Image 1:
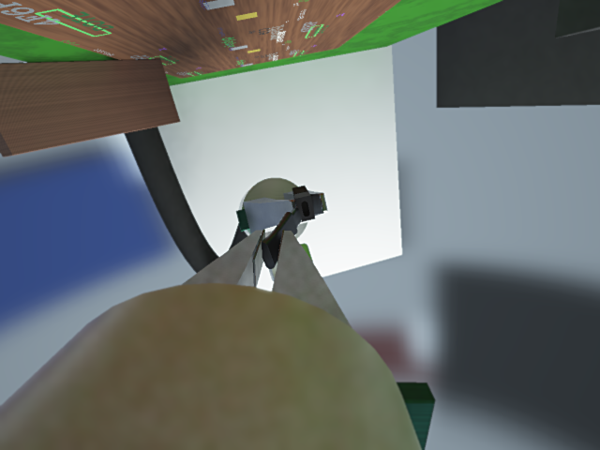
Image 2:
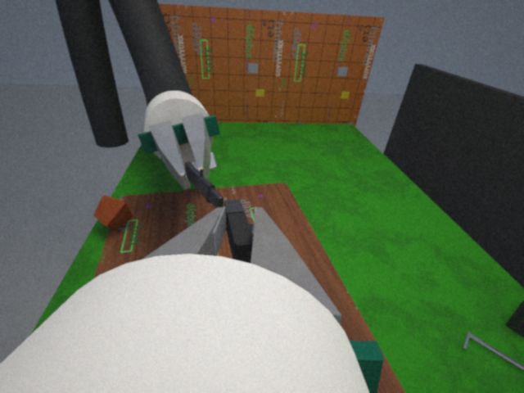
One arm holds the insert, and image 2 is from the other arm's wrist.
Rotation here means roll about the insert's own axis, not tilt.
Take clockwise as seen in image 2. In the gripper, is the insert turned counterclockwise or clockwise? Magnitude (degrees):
18° clockwise

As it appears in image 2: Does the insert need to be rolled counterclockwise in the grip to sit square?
Yes

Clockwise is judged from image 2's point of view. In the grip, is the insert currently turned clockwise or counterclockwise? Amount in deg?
18° clockwise
